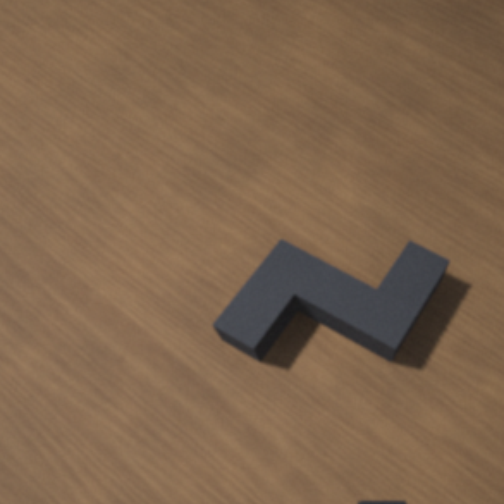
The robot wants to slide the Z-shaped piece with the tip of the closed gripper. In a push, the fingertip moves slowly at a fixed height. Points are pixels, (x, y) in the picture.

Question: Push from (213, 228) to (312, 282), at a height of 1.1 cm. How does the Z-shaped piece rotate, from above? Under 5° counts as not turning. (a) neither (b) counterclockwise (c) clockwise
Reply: a
